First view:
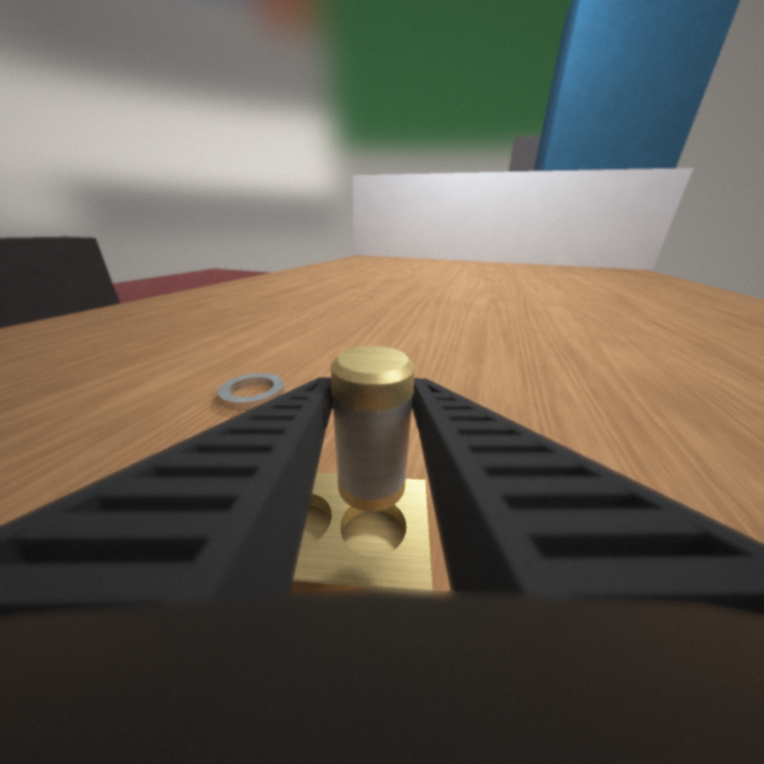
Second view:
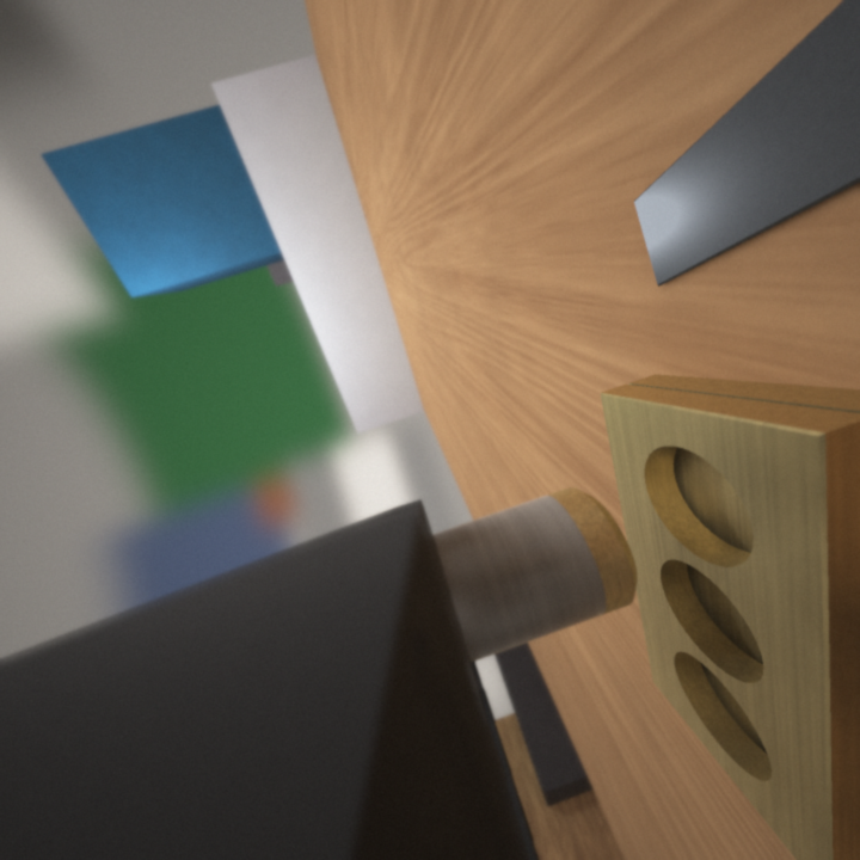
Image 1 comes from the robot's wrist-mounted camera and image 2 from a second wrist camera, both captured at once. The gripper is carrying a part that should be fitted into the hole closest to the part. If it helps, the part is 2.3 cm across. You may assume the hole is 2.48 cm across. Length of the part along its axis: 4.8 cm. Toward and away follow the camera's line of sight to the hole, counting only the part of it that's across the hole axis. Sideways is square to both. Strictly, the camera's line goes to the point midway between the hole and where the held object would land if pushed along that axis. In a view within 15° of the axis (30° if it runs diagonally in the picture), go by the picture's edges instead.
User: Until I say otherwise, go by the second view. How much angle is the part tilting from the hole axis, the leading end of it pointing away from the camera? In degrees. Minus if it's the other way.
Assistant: 0
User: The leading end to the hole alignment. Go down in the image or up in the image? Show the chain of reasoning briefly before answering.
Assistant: Leading end at (603, 539), hole at (689, 504)
Gap along the axis ≈ 19.3 mm
Pushed straight in, it lands at (692, 508)
Its miss has a component of 4.9 px down in the image
Scale that way ≈ 5.66 px/mm
Offset = 4.9 / 5.66 = 0.9 mm
So: up
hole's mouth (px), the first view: (373, 524)
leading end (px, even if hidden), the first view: (371, 487)
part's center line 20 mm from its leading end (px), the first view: (372, 440)
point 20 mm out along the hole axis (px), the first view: (374, 485)
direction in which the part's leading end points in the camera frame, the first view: [-0.02, 0.89, 0.46]
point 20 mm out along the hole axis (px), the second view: (597, 536)
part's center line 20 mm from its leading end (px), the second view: (507, 573)
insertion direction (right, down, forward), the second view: [0.95, -0.31, 0.04]
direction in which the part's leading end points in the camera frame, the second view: [0.95, -0.31, 0.04]
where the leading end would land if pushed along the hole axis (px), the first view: (371, 525)
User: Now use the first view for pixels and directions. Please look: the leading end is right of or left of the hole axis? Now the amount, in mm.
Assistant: left, 0.8 mm
